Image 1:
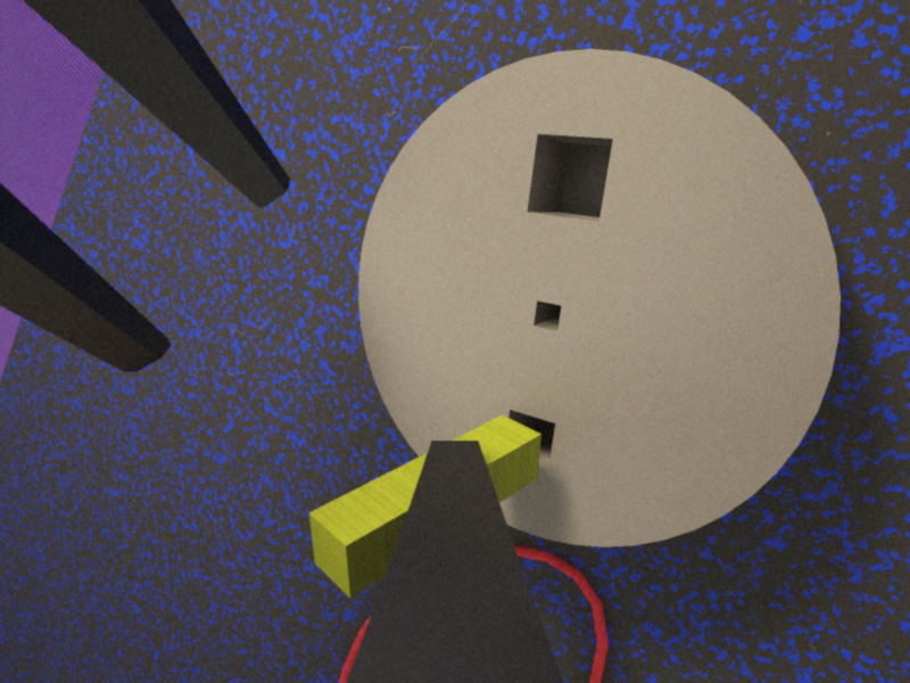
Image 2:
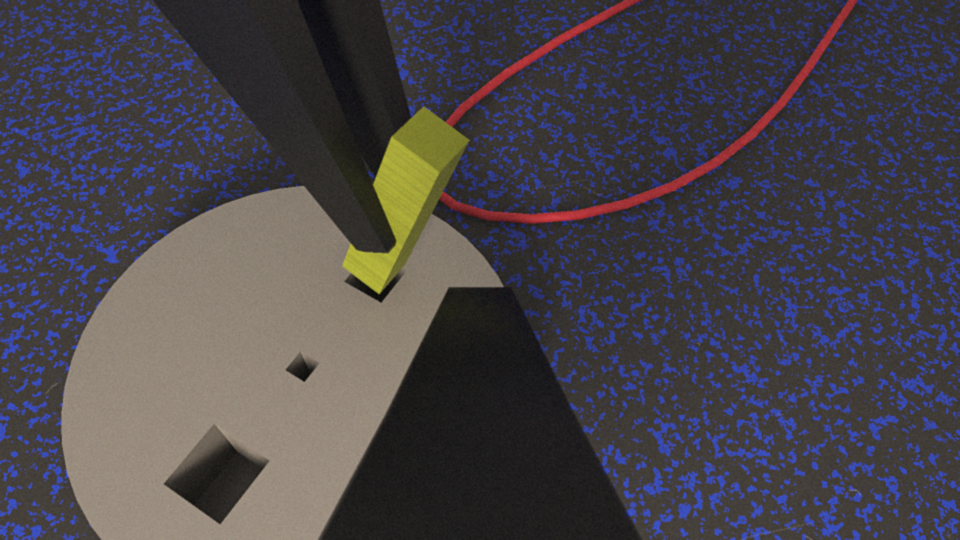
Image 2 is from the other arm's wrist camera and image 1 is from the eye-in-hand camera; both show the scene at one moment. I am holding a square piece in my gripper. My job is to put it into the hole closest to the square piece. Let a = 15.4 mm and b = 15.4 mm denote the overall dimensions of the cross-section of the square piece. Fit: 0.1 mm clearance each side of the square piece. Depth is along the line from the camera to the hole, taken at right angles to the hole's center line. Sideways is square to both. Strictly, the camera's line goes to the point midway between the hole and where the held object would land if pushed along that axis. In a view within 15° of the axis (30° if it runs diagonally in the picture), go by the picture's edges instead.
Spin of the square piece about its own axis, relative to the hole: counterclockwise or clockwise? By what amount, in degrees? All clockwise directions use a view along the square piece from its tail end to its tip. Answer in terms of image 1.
0.0°

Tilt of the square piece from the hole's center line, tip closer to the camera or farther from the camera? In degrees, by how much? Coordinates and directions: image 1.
Closer, 17.5°
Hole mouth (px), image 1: [528, 439]
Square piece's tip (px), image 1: [519, 446]
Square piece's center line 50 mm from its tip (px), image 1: [389, 520]
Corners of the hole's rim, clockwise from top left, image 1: [509, 409], [555, 423], [548, 469], [503, 454]
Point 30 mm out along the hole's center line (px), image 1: [484, 473]
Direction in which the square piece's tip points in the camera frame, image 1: [0.73, -0.27, 0.63]
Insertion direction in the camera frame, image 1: [0.50, -0.18, 0.85]
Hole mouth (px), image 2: [376, 275]
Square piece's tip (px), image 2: [374, 265]
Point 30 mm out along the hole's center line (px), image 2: [366, 225]
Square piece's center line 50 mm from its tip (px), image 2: [413, 177]
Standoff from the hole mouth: 6.7 mm
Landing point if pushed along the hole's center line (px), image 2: [376, 275]
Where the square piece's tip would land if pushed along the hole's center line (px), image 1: [528, 439]
